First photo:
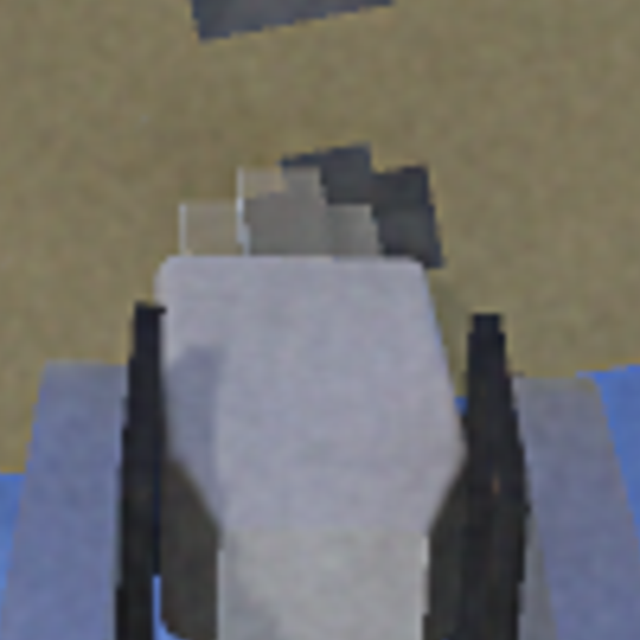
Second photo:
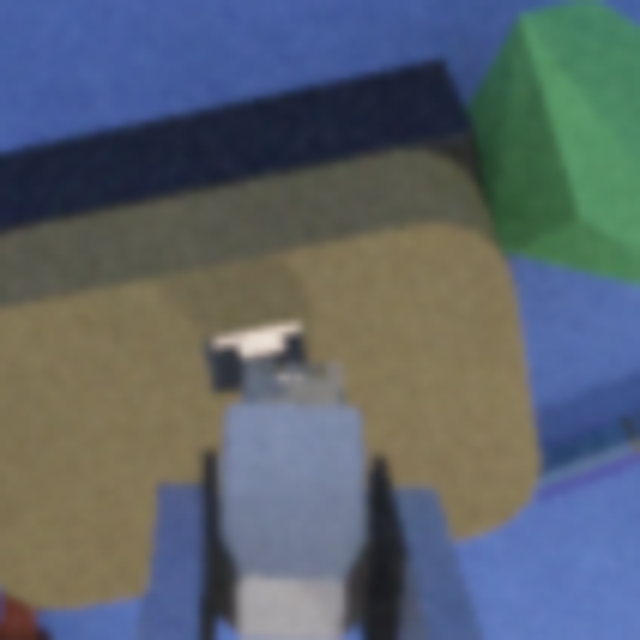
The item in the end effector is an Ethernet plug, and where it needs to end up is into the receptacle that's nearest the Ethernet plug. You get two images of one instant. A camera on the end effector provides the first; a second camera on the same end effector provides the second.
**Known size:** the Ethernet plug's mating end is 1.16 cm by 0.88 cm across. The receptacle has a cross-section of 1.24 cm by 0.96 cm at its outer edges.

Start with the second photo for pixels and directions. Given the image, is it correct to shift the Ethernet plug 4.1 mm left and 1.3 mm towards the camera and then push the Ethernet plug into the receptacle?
No. Swing the Ethernet plug's rear end 2° right and 3° towards the camera, pivoting on its tip. Roll it 13° counterclockwise, as seen from its rear end. Then make that move, and guide it straight in.
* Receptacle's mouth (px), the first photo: [340, 233]
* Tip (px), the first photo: [275, 251]
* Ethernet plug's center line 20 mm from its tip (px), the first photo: [292, 380]
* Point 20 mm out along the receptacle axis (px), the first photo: [350, 374]
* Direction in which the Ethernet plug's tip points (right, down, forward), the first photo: [0.01, -0.45, 0.90]
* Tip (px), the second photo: [291, 384]
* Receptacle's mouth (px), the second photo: [256, 359]
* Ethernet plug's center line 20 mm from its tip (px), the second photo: [291, 470]
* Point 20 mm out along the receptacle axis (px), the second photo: [259, 432]
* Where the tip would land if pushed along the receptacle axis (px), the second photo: [290, 367]
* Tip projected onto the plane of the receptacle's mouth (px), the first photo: [274, 218]
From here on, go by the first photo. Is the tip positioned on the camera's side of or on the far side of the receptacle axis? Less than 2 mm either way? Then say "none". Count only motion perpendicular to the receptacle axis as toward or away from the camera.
none
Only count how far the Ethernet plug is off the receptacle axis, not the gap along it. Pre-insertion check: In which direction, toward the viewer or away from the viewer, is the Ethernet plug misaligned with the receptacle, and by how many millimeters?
Toward the viewer, 1.3 mm
